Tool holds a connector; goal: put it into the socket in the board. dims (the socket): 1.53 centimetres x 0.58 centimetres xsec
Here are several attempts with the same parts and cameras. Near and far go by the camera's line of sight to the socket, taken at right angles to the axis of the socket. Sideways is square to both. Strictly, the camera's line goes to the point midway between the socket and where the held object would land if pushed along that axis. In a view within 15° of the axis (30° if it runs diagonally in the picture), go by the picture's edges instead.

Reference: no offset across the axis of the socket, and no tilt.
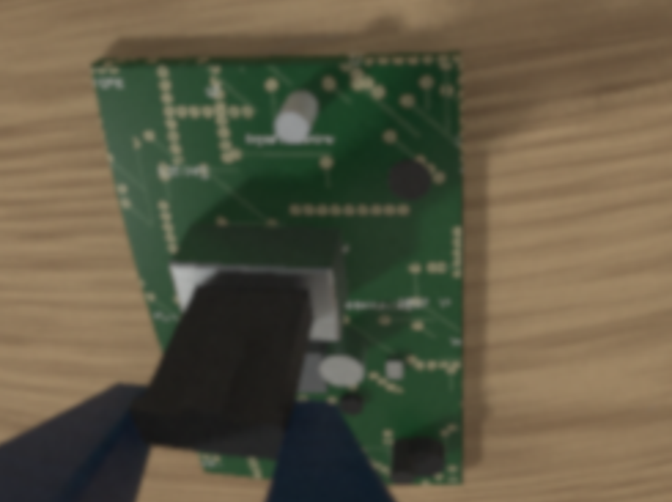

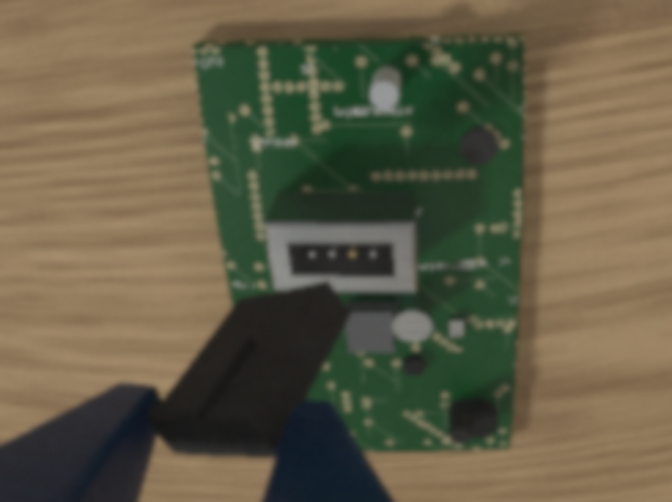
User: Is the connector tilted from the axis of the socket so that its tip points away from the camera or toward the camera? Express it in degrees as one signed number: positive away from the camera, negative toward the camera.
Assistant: -11
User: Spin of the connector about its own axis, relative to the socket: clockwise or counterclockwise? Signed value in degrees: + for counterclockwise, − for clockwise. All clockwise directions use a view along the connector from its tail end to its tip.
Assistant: 25
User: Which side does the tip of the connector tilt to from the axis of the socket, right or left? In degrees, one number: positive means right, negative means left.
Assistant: 12
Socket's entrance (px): (341,259)

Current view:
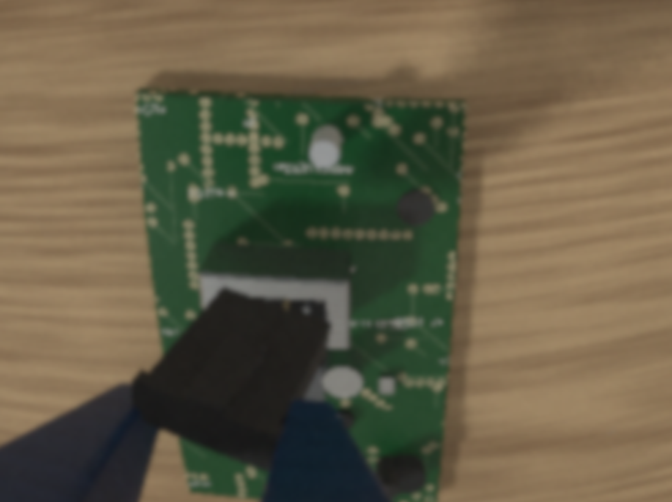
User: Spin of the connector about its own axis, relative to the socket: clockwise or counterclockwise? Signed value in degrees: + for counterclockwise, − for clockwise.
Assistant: -10
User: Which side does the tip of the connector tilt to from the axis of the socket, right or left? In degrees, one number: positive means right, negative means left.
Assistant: 12
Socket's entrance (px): (274,314)
